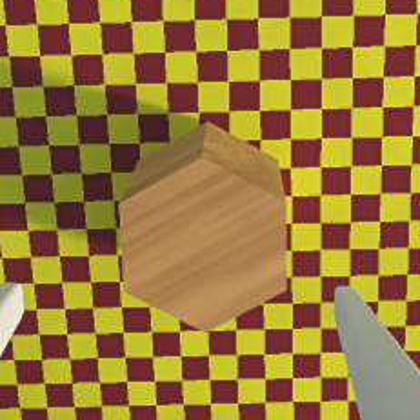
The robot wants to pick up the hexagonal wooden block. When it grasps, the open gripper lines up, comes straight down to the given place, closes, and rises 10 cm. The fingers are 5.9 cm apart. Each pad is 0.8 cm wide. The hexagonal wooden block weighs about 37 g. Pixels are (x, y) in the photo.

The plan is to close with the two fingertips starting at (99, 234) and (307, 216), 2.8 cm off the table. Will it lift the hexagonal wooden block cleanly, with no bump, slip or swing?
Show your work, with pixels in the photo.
Way in: clear.
The fingers overlap it by 0.8 cm from their tips.
Width at the pads: 4.4 cm
Once gripped, the pads press on it about 5° from head-on.
Weight: about 37 g
Center of mass: (206, 220), 0.3 cm horizontally from the middle of where it's gripped
The pads can hold that.
Answer: Yes.
